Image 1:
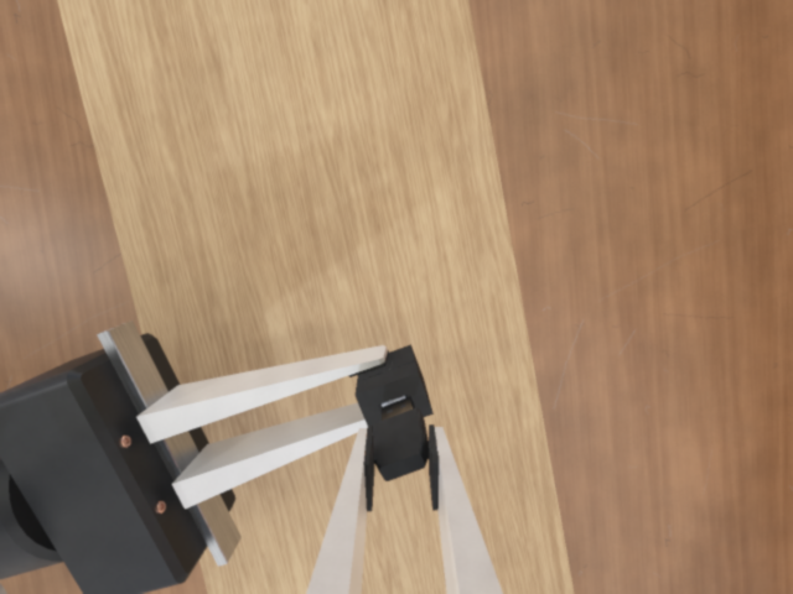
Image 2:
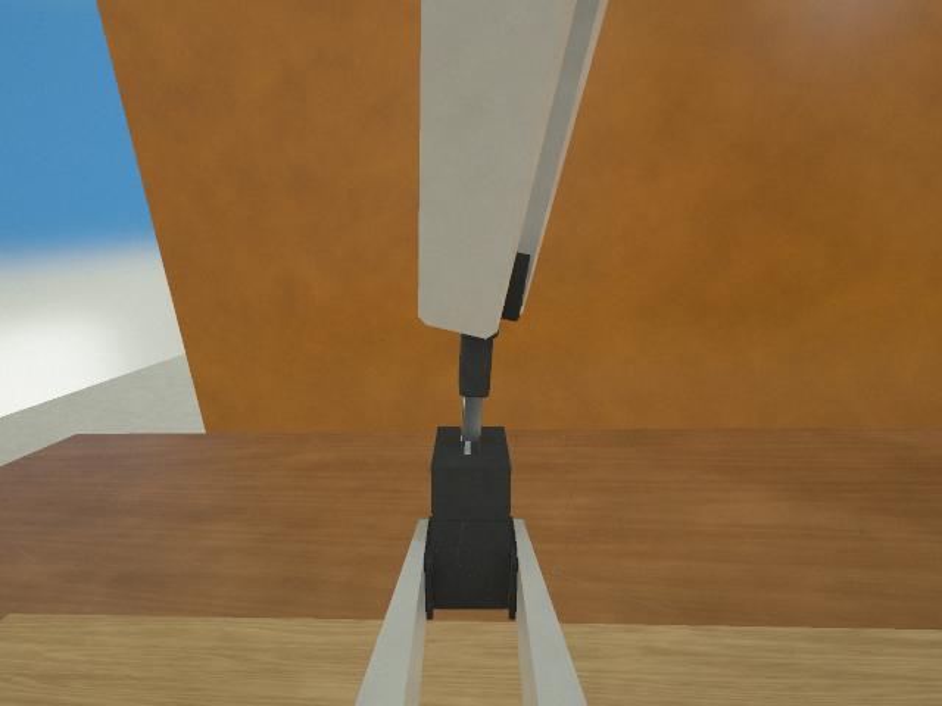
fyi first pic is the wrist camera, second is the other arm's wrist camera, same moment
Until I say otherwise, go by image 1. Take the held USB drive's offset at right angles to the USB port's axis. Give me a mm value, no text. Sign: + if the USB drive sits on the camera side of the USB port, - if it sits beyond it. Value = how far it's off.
0.6

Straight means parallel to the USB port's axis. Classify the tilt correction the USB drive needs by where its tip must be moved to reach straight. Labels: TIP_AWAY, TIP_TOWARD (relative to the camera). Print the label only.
TIP_AWAY

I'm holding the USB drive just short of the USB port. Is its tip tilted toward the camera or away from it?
Toward the camera.

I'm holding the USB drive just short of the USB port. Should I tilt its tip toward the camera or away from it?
Away from the camera.

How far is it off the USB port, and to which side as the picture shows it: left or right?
1.3 mm to the right

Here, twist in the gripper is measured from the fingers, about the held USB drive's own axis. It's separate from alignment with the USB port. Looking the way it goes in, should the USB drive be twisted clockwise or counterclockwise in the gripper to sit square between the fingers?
It should be twisted clockwise in the gripper.

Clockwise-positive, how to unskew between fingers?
+20.9°

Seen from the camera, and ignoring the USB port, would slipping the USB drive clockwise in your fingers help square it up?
Yes
